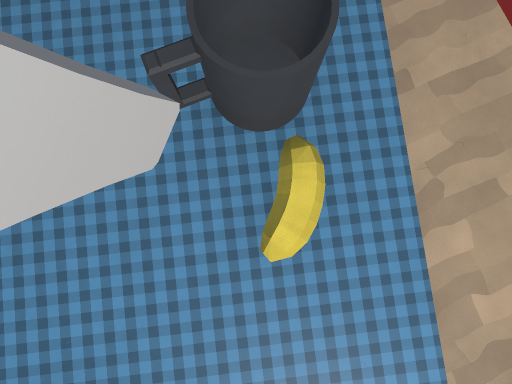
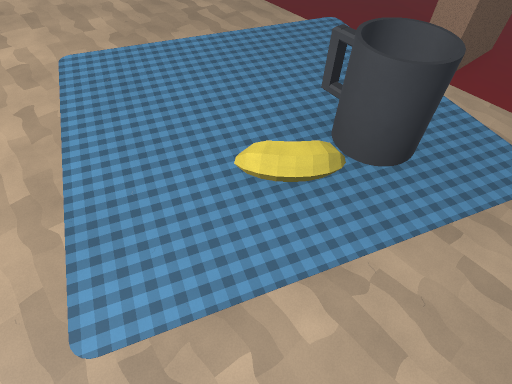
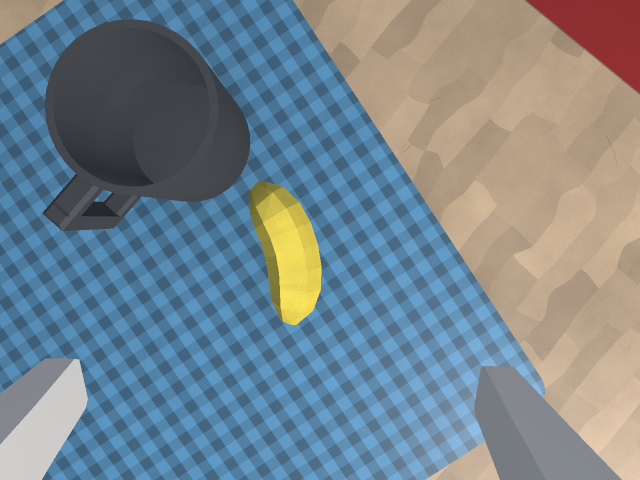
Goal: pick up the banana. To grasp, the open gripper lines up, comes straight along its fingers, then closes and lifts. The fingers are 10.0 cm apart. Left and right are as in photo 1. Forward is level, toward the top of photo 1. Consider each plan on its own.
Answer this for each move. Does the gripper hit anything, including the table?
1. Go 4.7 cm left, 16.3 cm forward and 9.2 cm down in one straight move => Yes.
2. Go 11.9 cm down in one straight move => No.
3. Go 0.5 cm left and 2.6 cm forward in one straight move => No.
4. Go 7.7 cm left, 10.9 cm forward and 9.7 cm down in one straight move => Yes.
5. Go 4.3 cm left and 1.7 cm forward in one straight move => No.
